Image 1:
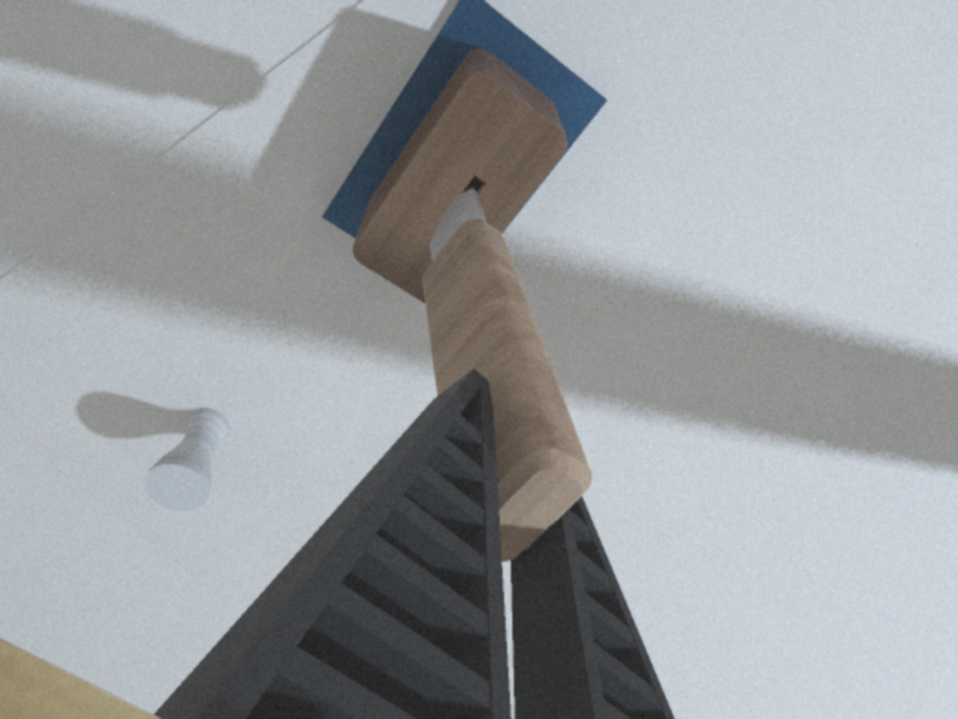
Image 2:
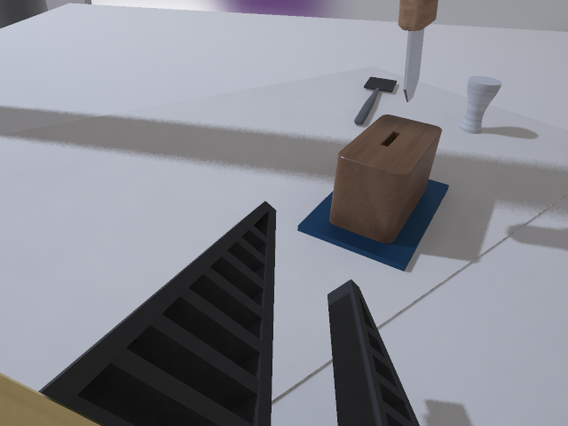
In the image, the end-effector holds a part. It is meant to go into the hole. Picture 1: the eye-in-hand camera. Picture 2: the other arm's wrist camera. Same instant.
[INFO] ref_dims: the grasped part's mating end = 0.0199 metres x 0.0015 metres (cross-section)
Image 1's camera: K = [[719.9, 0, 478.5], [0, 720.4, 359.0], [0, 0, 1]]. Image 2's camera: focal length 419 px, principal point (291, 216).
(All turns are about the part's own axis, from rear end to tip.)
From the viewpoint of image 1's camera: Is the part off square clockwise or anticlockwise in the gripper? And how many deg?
Anticlockwise, 11°
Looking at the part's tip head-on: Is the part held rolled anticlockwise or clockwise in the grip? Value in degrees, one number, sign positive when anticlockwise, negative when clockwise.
-11
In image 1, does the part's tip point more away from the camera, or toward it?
Away
